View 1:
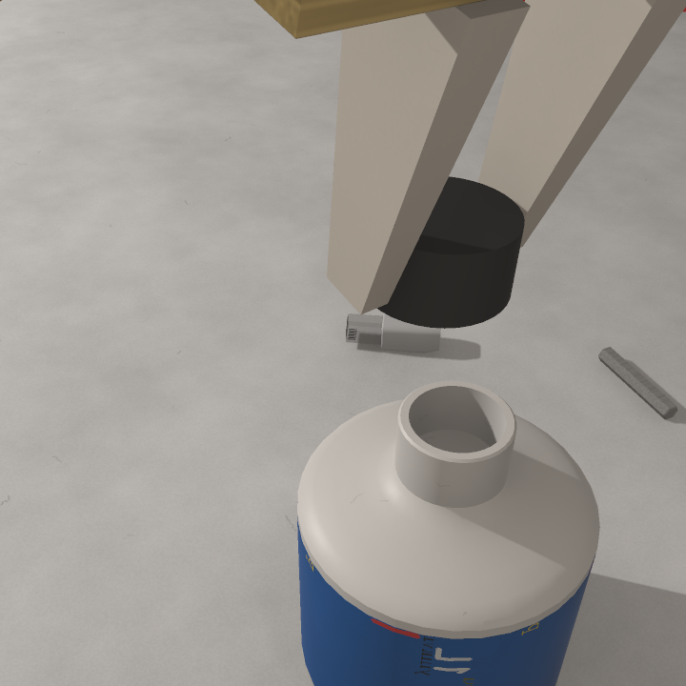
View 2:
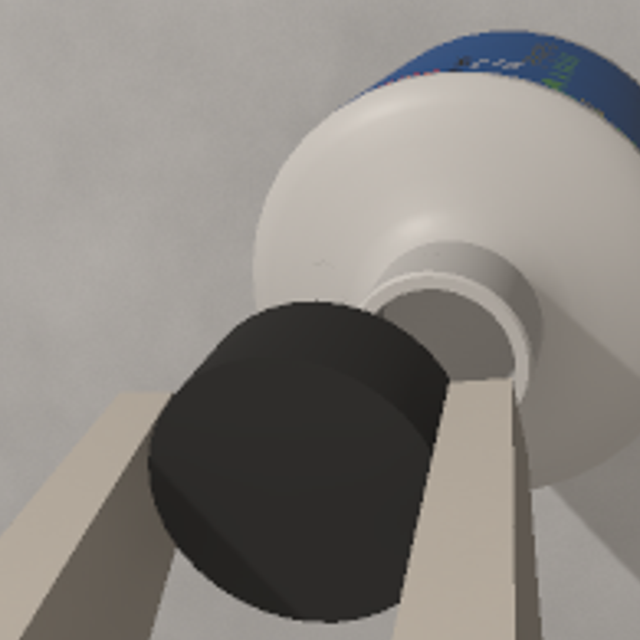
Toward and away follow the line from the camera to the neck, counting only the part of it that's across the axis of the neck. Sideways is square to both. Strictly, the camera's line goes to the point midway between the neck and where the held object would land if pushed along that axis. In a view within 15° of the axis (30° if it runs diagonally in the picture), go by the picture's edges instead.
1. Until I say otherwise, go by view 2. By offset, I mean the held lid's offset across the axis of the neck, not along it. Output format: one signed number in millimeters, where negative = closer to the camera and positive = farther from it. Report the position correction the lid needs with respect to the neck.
3
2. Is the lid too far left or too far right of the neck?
left
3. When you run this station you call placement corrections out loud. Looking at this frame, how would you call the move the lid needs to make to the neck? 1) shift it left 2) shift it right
2
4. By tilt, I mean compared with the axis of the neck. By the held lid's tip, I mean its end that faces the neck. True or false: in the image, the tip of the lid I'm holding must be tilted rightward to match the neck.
True
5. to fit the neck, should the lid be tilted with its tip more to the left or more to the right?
right
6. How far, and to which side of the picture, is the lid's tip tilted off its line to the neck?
2° to the left
